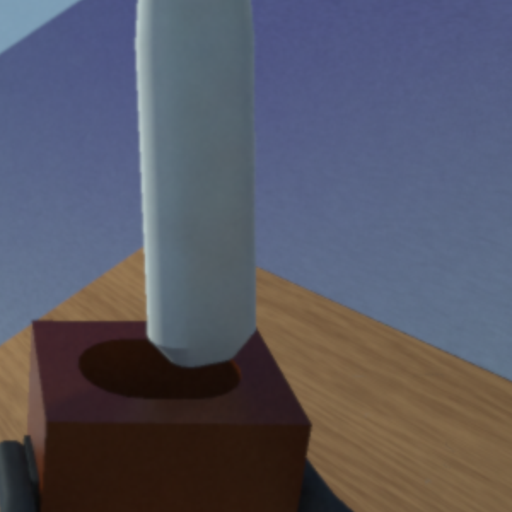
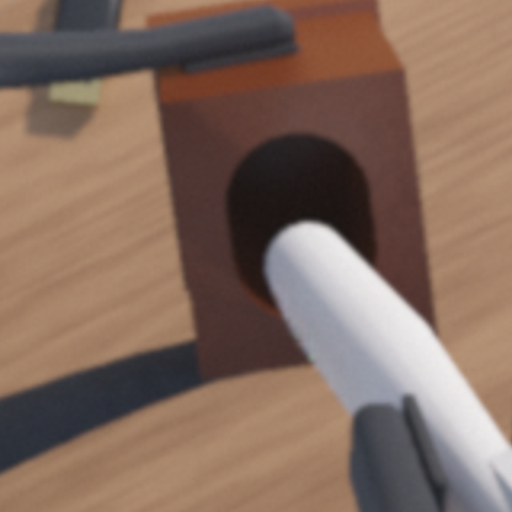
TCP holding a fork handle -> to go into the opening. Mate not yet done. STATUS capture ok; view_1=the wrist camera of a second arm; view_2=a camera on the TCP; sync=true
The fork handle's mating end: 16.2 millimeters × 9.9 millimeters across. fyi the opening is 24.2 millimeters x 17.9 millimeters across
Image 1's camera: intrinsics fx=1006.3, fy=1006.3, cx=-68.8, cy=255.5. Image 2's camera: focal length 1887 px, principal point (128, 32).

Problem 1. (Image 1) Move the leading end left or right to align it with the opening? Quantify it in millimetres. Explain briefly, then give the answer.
Leading end at (202, 356), opening at (158, 367)
Gap along the axis ≈ 1.9 mm
Pushed straight in, it lands at (201, 367)
Its miss has a component of 42.0 px right
Scale that way ≈ 6.86 px/mm
Offset = 42.0 / 6.86 = 6.1 mm
Answer: left, 6.1 mm
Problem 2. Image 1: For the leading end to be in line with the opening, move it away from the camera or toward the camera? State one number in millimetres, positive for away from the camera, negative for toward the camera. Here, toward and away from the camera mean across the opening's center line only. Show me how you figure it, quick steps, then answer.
Image 1: leading end at (202, 356), opening at (158, 367)
Image 2: leading end at (311, 280), opening at (301, 227)
Let g be the gap along the axis, d the offset away from image 1's camera, and s the offset to the right in image 1
s ≈ 6.1 mm
In image 1 it looks 2.5 mm out along the axis: 0.87 g + 0.49 d - 0.01 s = 2.5
In image 2 it looks -0.6 mm across the axis (right is positive): 0.93 d - 0.36 s = -0.6
Solving: g = 2.0 mm, d = 1.7 mm
Answer: -1.7
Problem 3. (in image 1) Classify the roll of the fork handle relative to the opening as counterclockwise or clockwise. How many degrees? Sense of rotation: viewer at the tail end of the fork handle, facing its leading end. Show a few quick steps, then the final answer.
Across its leading end, its midline runs from (172, 361) to (231, 350)
Matched to the opening, that would run from (169, 358) to (235, 353)
So it's rolled about 15° counterclockwise
Answer: counterclockwise, 15°
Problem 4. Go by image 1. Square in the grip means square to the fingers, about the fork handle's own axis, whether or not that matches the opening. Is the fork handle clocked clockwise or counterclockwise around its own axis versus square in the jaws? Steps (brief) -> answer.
Across its leading end, its midline runs from (172, 361) to (231, 350)
Square in the fingers, that would run from (169, 356) to (236, 355)
So it's rolled about 25° counterclockwise
Answer: counterclockwise
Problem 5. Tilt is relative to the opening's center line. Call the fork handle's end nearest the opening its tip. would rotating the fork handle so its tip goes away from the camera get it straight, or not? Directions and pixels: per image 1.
yes
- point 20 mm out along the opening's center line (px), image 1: (171, 245)
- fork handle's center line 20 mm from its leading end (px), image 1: (199, 228)
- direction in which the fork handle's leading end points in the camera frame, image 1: [0.10, 0.95, 0.30]
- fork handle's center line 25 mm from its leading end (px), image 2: (352, 330)
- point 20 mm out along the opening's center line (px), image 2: (316, 281)
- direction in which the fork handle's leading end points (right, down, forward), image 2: [-0.09, -0.09, 0.99]
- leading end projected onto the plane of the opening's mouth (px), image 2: (309, 275)
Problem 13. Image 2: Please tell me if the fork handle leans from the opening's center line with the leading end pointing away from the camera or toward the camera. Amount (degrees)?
away, 5°
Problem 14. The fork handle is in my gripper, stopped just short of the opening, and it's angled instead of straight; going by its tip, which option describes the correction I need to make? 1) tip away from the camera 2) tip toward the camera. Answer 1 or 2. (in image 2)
2
